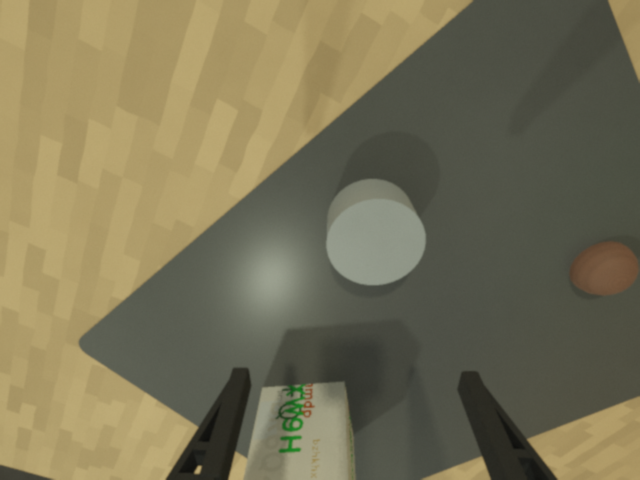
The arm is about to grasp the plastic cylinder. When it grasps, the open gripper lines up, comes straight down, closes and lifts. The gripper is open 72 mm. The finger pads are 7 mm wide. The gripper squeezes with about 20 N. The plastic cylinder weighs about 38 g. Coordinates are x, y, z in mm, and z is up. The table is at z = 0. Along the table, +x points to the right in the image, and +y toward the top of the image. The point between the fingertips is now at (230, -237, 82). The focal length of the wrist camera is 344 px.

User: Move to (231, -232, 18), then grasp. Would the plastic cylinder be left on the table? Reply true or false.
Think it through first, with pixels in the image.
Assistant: Open fingertips: (277, 264) and (420, 265)
Their height above the table: 18 mm
Way in: clear.
The fingers overlap it by 9 mm from their tips.
They only catch its edge, so the first finger pushes it aside.
Answer: true

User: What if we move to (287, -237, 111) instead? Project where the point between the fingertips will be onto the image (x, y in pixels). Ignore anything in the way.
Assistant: (571, 474)

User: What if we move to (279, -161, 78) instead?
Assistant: (561, 158)
